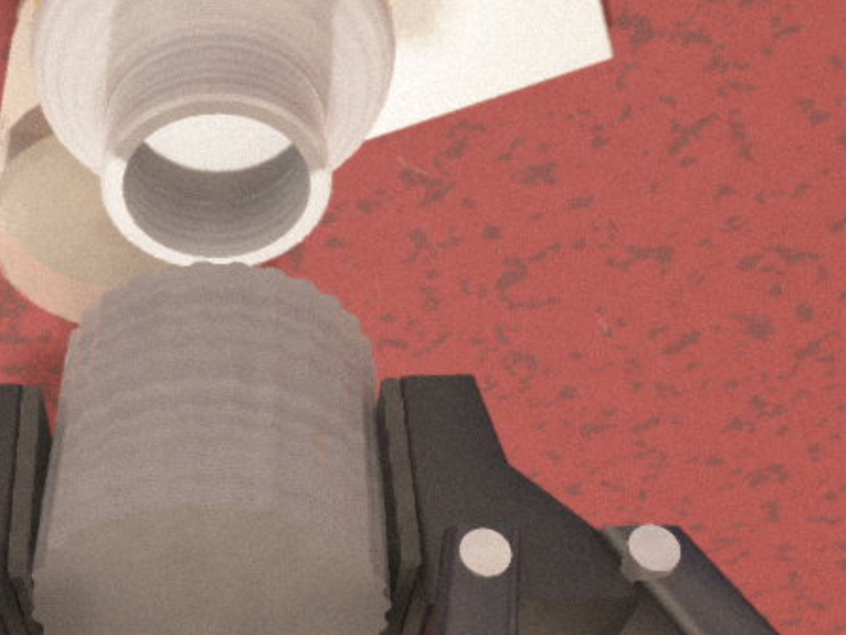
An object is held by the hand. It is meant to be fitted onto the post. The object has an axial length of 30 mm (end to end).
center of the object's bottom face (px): (220, 372)
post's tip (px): (216, 190)
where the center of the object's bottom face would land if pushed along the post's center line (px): (216, 191)
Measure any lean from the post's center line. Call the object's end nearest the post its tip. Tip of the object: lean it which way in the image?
Left
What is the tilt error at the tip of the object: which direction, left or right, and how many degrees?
Right, 3°
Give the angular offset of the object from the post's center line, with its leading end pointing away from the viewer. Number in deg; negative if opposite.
1
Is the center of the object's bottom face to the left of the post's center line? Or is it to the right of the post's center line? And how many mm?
0.0 mm
